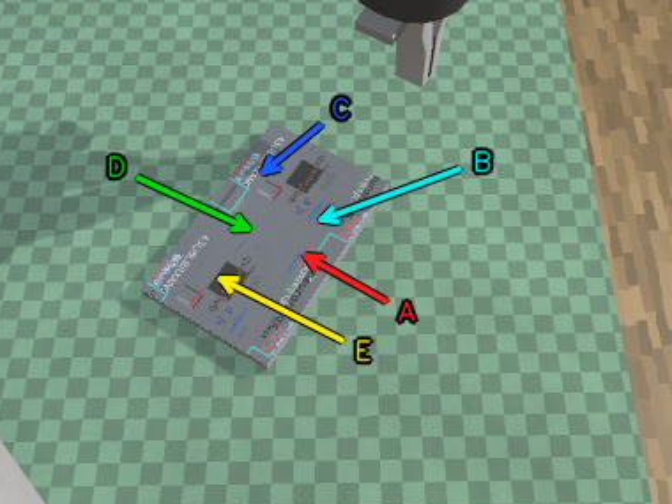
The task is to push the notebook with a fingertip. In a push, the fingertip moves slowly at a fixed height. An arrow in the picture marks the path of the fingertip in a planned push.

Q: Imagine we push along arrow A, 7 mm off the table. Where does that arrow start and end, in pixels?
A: From (385, 300) to (306, 256)

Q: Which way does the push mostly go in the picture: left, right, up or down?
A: left

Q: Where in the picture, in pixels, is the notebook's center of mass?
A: (270, 237)

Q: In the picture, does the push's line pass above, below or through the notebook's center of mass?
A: Through it

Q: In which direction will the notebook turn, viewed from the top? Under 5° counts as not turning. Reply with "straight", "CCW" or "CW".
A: straight
